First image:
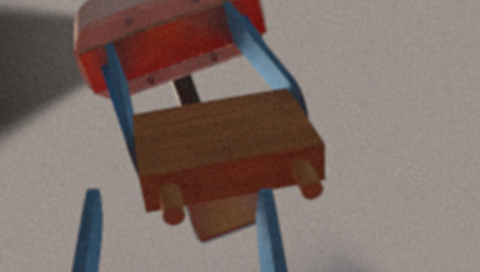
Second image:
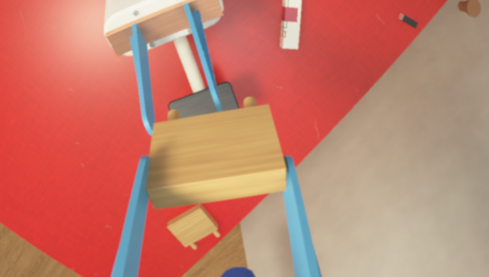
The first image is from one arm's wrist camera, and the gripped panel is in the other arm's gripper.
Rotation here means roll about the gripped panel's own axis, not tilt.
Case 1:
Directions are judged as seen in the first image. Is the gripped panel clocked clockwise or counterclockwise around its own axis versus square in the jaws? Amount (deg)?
Clockwise, 10°

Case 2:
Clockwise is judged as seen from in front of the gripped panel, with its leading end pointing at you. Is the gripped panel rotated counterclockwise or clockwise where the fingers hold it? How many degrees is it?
Clockwise, 10°
